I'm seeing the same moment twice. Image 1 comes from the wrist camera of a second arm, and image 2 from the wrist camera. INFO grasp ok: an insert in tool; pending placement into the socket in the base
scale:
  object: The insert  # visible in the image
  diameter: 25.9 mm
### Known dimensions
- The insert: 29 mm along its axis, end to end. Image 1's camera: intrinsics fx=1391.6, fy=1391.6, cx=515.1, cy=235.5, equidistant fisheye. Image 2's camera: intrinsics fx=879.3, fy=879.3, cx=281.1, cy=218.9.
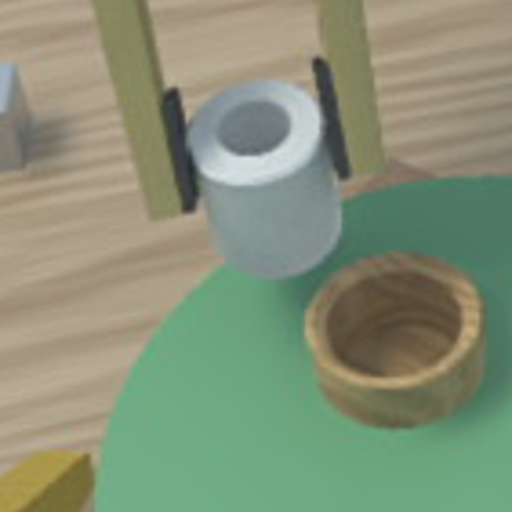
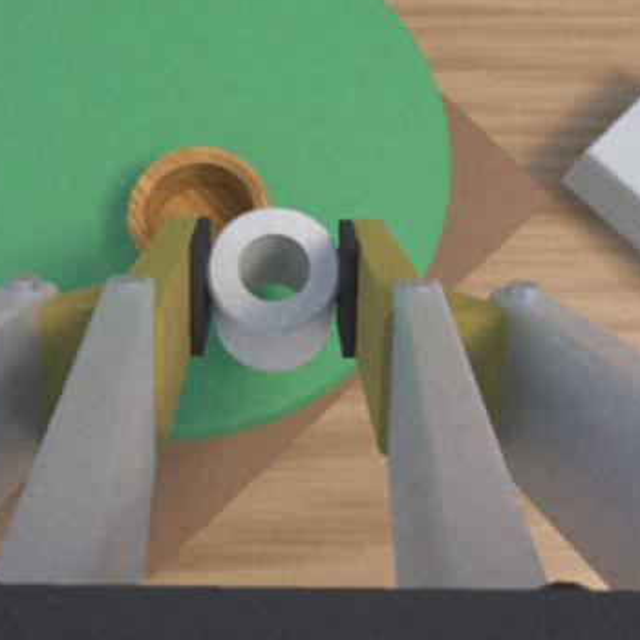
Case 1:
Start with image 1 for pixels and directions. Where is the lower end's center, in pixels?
x=277, y=226
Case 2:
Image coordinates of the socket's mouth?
x=392, y=316
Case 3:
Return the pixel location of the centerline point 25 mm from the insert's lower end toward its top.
x=257, y=141
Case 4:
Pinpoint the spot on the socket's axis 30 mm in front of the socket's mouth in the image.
x=375, y=203
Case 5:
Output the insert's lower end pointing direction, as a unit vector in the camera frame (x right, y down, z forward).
[0.01, 0.61, 0.79]
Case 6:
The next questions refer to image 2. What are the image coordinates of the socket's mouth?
x=198, y=211
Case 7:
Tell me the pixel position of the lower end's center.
x=273, y=313
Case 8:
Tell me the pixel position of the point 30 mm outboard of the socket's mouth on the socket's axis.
x=186, y=162
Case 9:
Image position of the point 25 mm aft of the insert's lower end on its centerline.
x=273, y=273
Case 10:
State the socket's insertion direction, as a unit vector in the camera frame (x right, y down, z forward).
[-0.01, 0.32, 0.95]
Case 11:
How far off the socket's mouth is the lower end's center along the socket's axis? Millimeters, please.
4.4 mm
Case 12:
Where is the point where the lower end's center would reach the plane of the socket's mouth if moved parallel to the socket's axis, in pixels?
x=273, y=318
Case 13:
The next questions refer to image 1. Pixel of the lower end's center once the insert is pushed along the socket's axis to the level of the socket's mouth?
x=280, y=241
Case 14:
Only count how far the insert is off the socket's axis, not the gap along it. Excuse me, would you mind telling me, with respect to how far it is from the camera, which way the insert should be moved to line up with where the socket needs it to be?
Nearer the camera
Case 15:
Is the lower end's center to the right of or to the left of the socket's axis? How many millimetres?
Left, 18.5 mm
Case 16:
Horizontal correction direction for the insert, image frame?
right
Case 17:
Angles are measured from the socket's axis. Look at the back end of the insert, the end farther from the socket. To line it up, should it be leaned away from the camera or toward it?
Away
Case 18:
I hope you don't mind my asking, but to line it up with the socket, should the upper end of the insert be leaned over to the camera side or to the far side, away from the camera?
Far side
